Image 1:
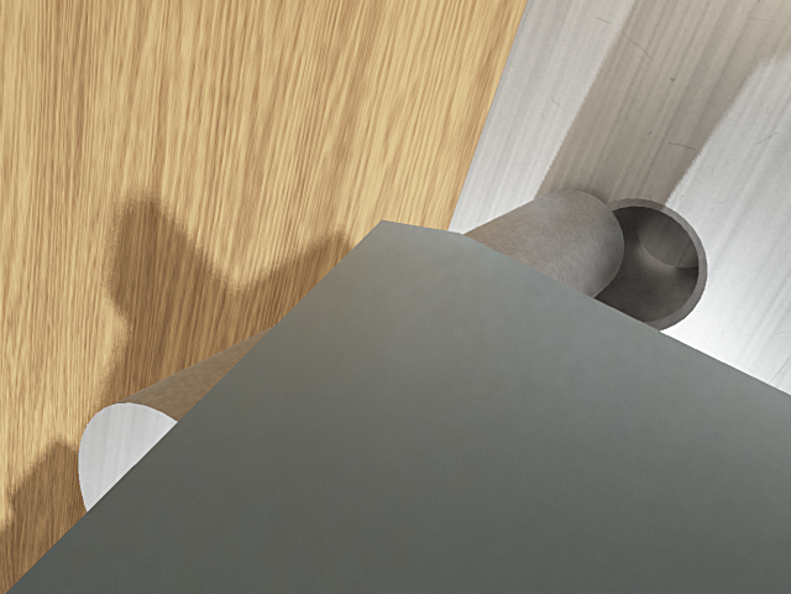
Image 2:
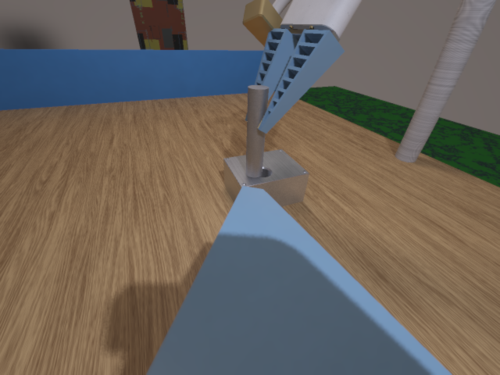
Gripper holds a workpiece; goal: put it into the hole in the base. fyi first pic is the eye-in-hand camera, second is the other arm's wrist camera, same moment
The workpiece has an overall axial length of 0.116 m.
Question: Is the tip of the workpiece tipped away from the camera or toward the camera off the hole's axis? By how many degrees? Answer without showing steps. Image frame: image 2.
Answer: 0.0°
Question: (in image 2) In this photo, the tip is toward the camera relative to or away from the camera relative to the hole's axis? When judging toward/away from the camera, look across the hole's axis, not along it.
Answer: Toward
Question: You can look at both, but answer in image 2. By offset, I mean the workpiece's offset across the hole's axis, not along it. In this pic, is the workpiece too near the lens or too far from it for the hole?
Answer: Too near
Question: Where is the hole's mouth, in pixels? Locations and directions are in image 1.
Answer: (633, 267)
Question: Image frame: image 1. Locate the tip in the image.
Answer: (568, 244)
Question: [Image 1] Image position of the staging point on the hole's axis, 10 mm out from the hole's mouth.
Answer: (620, 280)
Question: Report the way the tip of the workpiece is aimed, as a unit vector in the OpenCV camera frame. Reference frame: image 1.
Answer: [0.52, -0.28, 0.81]
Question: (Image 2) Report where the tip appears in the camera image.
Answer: (253, 173)
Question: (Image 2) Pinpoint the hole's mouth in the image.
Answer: (262, 171)
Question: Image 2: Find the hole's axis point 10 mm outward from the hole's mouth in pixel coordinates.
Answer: (262, 166)
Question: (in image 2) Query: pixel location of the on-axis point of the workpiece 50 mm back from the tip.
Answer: (255, 141)
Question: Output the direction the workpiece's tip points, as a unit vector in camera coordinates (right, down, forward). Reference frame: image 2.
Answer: [-0.03, 0.81, 0.59]
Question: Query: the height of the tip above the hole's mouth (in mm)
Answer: 2 mm
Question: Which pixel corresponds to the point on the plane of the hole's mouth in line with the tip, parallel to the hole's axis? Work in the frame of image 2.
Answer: (253, 174)
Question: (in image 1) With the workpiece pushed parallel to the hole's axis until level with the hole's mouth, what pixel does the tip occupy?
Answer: (571, 242)
